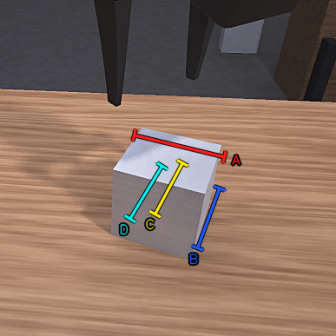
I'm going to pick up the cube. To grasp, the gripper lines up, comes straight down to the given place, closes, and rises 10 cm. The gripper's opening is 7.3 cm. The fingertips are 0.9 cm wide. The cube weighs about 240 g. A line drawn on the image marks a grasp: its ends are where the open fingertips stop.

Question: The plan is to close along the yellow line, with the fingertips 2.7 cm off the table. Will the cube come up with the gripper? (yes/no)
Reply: no
